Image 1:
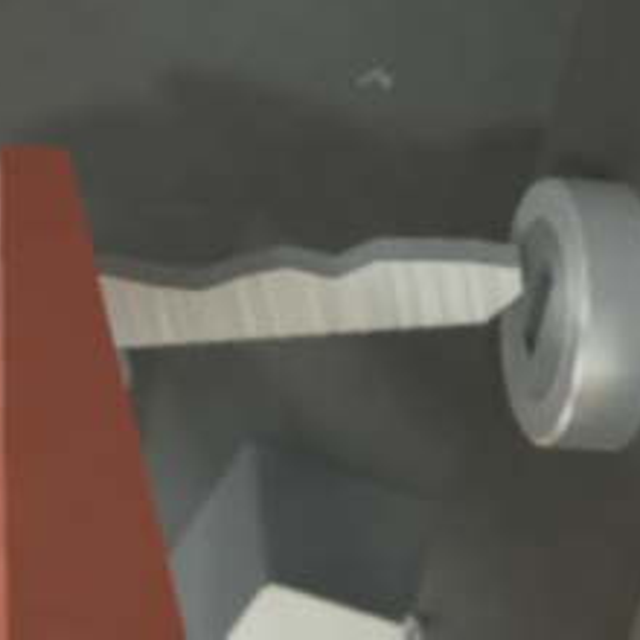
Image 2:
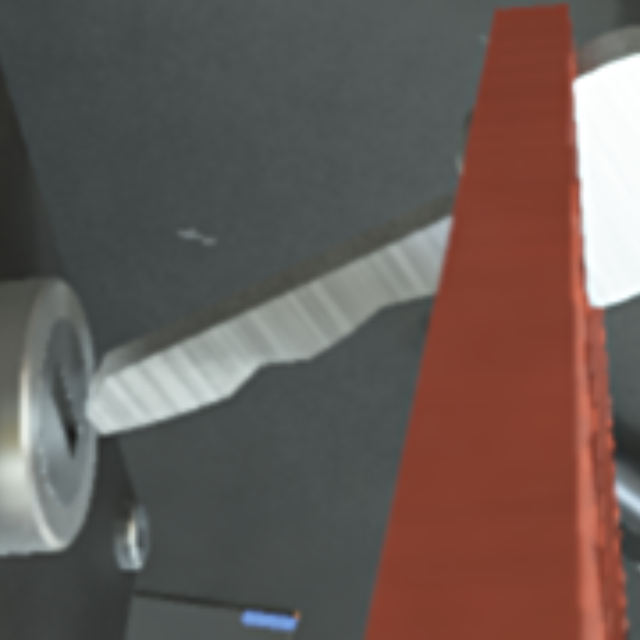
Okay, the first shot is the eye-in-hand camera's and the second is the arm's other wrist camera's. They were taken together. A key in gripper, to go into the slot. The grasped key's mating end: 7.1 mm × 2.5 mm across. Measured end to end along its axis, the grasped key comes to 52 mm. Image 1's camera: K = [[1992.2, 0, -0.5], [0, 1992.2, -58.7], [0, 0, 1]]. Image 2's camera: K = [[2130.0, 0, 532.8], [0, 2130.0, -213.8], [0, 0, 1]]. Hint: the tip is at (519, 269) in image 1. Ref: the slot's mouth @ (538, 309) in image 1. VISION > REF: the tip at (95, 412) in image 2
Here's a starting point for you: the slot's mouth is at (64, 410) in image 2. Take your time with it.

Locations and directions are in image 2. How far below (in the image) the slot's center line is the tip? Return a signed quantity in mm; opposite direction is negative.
0.3

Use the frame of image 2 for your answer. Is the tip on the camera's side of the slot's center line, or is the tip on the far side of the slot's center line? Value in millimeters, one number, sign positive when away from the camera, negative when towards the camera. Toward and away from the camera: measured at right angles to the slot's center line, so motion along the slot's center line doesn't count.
2.7

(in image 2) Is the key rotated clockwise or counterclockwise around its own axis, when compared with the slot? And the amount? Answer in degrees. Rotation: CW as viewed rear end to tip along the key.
clockwise, 1.9 degrees

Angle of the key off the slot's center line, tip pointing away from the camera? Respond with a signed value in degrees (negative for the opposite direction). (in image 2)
8.6
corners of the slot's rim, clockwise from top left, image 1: (545, 255), (555, 281), (531, 362), (522, 335)
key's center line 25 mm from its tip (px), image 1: (174, 295)
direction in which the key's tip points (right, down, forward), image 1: [0.96, -0.12, -0.26]
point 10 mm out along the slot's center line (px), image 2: (202, 399)
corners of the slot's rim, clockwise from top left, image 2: (56, 359), (79, 428), (72, 460), (49, 392)
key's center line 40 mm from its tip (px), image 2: (587, 182)
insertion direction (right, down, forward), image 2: [-1.00, 0.09, 0.04]
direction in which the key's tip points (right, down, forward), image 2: [-0.90, 0.44, 0.09]
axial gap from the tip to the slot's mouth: 1.5 mm
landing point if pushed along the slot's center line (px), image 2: (74, 414)
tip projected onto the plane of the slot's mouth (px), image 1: (540, 270)

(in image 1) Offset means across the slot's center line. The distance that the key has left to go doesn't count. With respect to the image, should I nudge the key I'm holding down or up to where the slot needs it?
down

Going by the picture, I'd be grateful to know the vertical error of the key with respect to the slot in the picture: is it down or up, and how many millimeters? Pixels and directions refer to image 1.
Up, 2.7 mm
